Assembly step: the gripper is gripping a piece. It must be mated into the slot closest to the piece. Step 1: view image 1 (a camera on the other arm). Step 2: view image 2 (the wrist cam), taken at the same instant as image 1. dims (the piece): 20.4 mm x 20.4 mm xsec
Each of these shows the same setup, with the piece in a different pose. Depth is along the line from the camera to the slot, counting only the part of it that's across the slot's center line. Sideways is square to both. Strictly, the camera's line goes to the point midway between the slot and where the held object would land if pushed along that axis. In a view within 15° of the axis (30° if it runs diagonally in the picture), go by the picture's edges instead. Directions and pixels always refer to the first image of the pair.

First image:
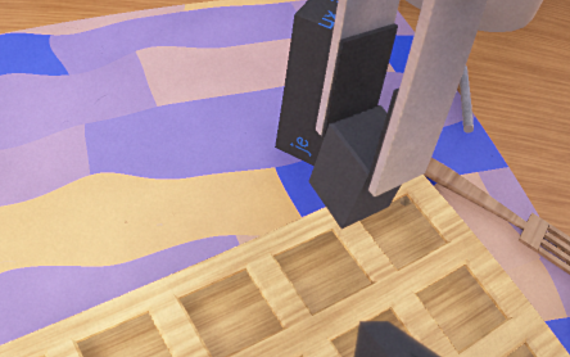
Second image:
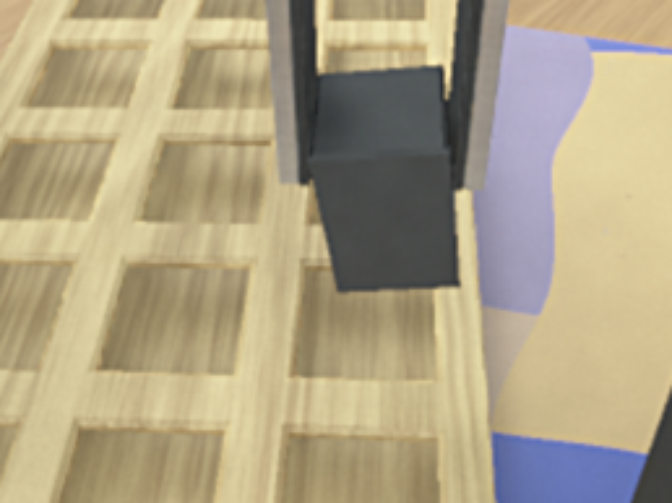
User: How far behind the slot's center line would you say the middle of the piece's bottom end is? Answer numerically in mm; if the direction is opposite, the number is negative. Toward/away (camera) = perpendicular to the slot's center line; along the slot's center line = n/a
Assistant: 9.9

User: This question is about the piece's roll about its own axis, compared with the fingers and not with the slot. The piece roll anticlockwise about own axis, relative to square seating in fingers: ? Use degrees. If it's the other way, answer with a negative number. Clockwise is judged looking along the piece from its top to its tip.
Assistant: 0

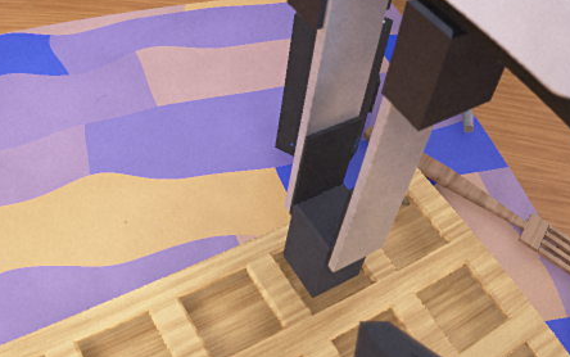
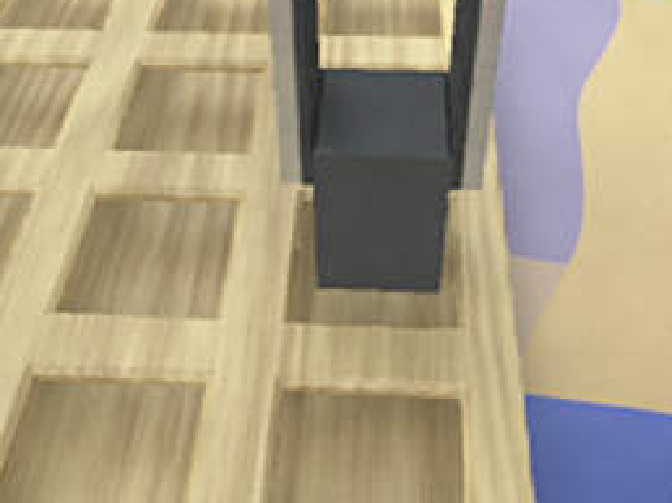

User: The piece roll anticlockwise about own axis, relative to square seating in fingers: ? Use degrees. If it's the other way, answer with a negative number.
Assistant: 0

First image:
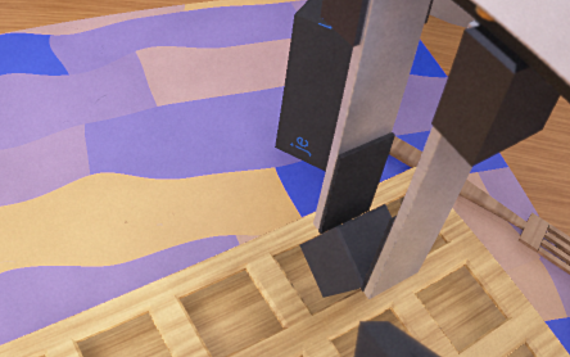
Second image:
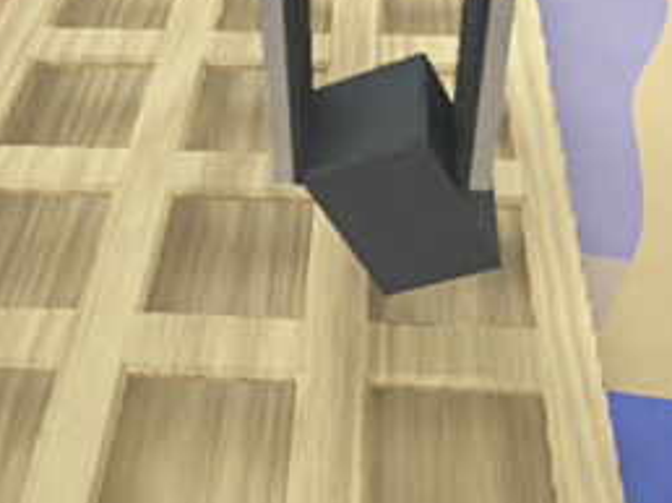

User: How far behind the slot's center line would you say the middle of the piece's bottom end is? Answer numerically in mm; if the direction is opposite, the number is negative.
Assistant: -0.2

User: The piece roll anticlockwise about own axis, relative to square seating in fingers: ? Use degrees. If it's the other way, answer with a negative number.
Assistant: 0

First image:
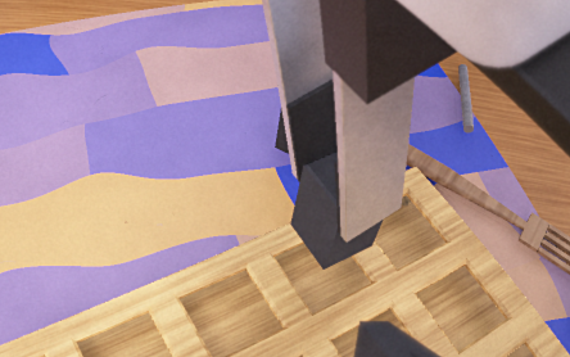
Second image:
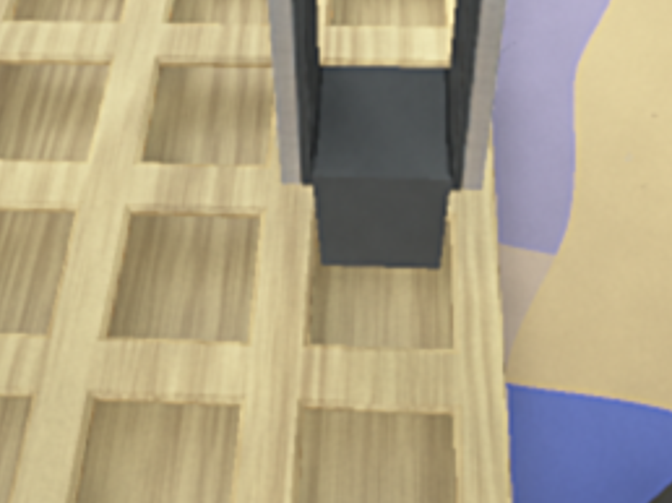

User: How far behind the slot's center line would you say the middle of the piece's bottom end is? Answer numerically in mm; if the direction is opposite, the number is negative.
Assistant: -1.7

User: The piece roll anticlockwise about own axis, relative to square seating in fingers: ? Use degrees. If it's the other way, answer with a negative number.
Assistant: 0

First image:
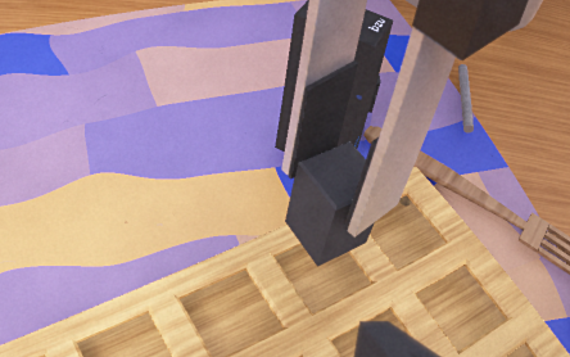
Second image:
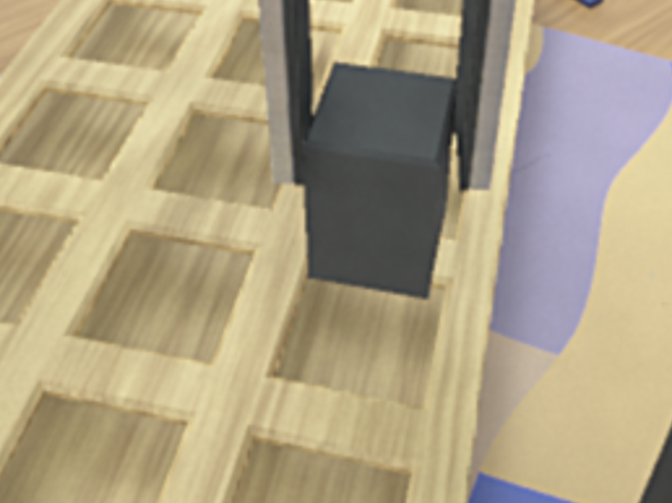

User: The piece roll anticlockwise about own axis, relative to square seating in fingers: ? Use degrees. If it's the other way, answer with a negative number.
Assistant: -10

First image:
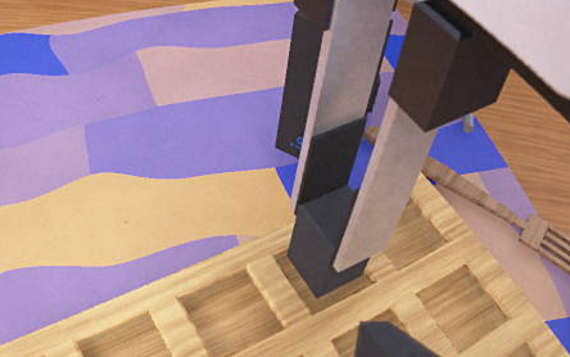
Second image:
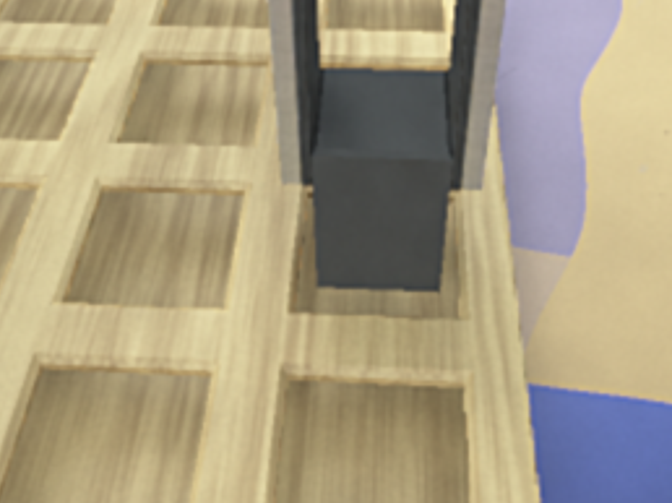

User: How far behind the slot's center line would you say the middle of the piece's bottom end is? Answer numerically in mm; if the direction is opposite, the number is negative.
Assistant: 0.0

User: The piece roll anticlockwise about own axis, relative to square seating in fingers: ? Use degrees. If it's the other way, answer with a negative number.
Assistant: 0
